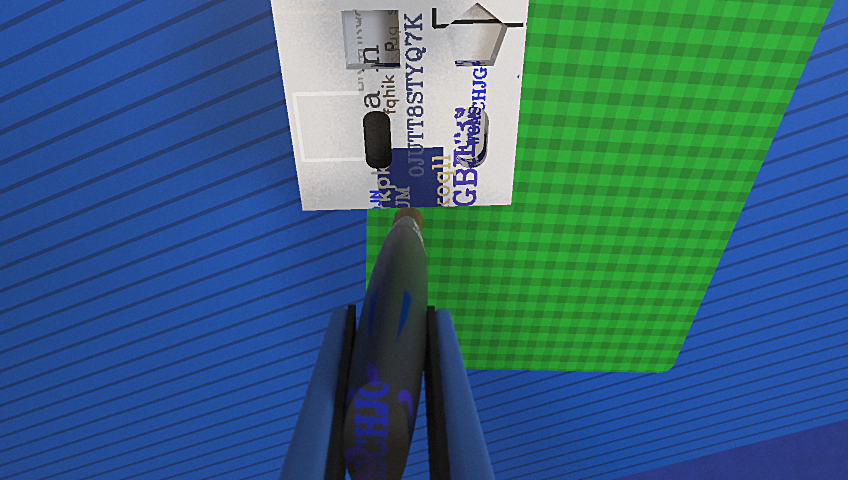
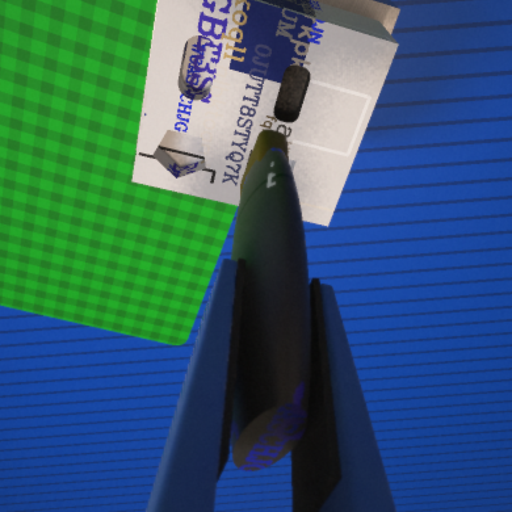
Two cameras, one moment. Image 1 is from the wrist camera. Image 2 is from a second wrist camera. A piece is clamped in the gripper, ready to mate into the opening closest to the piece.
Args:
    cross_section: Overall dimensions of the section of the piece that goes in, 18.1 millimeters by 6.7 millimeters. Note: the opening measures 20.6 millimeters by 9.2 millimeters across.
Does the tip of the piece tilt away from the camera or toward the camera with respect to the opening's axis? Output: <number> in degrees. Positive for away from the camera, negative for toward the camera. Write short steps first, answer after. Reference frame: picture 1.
If it were straight, the piece would be seen about 31° from end-on
It's seen about 24° from end-on
Its tail end leans 31 - 24 = 7° toward the camera, so its tip points away from the camera
So: 7
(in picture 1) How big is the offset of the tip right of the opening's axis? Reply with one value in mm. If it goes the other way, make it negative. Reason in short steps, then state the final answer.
Tip at (407, 241), opening at (377, 140)
Gap along the axis ≈ 62.2 mm
Pushed straight in, it lands at (405, 148)
Its miss has a component of 28.0 px right
Scale that way ≈ 2.9 px/mm
Offset = 28.0 / 2.9 = 9.7 mm
So: 9.7
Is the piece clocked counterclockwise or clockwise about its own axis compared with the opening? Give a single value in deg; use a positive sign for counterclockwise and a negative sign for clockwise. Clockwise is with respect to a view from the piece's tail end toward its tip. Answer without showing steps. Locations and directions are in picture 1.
-4
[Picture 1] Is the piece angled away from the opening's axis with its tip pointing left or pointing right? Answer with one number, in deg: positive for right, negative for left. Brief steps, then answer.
Tip at (407, 241)
50 mm back along its center line: (387, 371)
If it were straight, that would be at (412, 405)
The difference has a component of 26.6 px left
At about 6.46 px/mm, that's 26.6 / 6.46 = 4.1 mm
Its tail end leans asin(4.1 / 50) = 5° that way, so its tip points right
So: 5
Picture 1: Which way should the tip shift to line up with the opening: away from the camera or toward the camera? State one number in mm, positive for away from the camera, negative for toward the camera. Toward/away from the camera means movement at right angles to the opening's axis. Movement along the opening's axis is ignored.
-2.4
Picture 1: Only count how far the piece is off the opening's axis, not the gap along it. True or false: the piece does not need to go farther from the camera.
True
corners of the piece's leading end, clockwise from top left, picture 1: (395, 207), (422, 209), (419, 274), (393, 272)
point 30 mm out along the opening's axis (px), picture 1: (373, 176)
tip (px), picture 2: (263, 160)
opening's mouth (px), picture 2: (291, 94)
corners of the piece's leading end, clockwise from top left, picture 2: (261, 126), (288, 134), (264, 191), (239, 185)
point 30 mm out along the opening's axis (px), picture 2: (294, 128)
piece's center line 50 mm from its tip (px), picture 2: (266, 346)
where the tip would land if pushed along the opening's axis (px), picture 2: (267, 78)
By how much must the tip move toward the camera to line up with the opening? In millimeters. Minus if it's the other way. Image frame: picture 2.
-5.6
